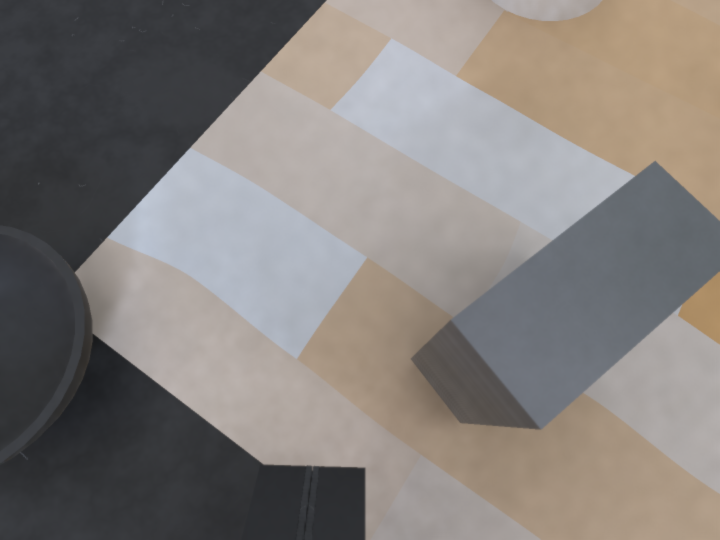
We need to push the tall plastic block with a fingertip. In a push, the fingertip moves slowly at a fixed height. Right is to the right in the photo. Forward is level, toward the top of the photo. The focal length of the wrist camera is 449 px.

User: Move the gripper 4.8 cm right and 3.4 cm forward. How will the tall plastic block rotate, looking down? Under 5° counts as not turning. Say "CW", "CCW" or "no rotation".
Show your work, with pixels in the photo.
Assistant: The push goes from (313, 490) to (477, 363).
In the photo, it goes mostly right.
The center of mass is at (540, 315).
The push's line passes through the center of mass.
Pushing right, through the center of mass, slides it with almost no turn.
Answer: no rotation

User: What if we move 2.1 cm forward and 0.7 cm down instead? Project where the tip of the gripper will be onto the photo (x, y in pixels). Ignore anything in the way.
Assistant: (317, 410)

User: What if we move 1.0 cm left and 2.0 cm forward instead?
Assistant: (278, 412)

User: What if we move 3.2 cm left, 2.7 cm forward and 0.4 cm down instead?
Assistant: (211, 390)

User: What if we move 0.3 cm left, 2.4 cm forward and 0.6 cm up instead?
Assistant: (302, 396)

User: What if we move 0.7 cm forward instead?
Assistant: (314, 462)

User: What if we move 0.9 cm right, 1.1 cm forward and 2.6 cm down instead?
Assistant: (347, 440)
